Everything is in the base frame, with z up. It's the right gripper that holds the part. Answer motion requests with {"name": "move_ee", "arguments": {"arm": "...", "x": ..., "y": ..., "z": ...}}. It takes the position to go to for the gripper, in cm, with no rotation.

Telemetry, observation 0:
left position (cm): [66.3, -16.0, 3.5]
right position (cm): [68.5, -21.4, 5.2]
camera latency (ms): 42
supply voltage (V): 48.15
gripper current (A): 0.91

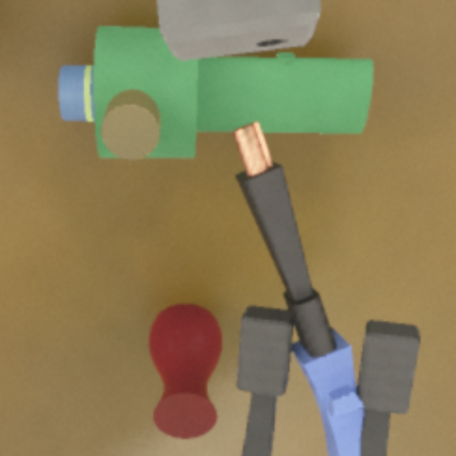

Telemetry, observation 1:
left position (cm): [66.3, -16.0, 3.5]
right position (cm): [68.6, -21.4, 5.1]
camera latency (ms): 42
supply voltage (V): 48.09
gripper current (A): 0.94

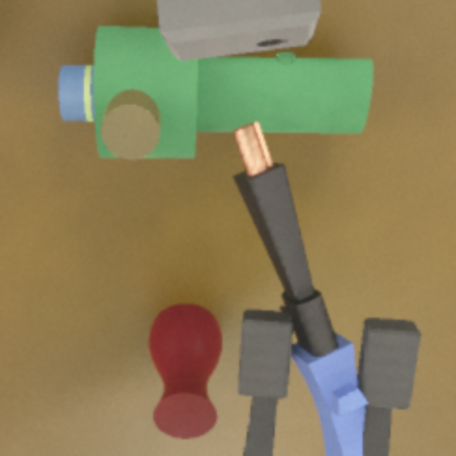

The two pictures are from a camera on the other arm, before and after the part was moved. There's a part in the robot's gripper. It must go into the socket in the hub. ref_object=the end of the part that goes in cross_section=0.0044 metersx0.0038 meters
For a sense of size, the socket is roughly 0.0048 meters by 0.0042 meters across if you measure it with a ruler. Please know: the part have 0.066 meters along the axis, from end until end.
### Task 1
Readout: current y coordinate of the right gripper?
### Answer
-21.4
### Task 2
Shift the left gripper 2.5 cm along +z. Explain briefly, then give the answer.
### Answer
Now at [66.3, -16.0, 3.5]
Move by [0.0, 0.0, 2.5]
x: 66.3 + 0.0 = 66.3
y: -16.0 + 0.0 = -16.0
z: 3.5 + 2.5 = 6.0
Answer: {"name": "move_ee", "arguments": {"arm": "left", "x": 66.3, "y": -16.0, "z": 6.0}}
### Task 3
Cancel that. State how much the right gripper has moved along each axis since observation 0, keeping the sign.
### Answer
[0.1, 0.0, -0.1]
